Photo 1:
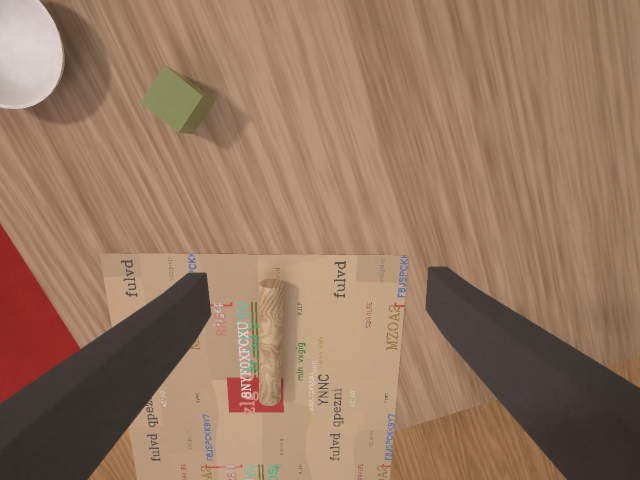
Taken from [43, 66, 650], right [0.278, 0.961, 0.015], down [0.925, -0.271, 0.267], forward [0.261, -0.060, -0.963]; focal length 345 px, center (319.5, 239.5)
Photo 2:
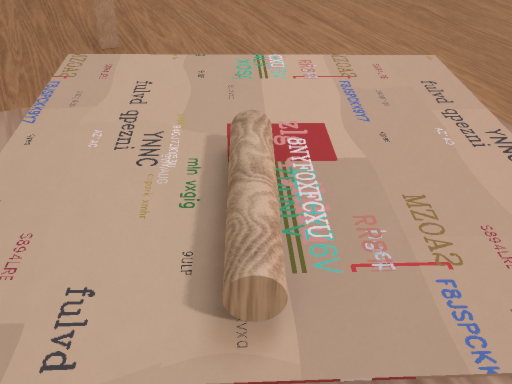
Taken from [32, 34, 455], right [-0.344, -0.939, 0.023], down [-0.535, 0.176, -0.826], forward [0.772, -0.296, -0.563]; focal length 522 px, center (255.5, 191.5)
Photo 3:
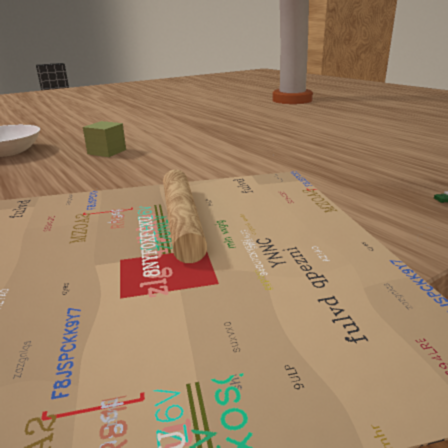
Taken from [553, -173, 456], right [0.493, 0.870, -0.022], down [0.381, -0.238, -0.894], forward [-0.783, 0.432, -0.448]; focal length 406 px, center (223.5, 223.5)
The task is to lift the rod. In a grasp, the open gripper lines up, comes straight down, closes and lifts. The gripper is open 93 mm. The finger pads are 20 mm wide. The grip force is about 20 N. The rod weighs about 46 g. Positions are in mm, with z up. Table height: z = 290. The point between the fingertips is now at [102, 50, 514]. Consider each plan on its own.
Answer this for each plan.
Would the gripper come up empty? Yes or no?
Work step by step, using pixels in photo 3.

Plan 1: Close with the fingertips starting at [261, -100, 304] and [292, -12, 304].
Open fingertips: [128, 232] and [240, 221]
Their height above the table: 14 mm
Way in: clear.
The fingers overlap it by 11 mm from their tips.
Width at the pads: 25 mm
Once gripped, the pads press on it about 5° from head-on.
Weight: about 46 g
Center of mass: [181, 208], 40 mm horizontally from the middle of where it's gripped
The pads can hold that.
Answer: No

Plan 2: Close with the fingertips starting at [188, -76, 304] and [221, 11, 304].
Open fingertips: [129, 197] and [223, 190]
Their height above the table: 14 mm
Way in: clear.
The fingers overlap it by 12 mm from their tips.
Width at the pads: 25 mm
Once gripped, the pads press on it about 5° from head-on.
Weight: about 46 g
Center of mass: [181, 208], 36 mm horizontally from the middle of where it's gripped
The pads can hold that.
Answer: No
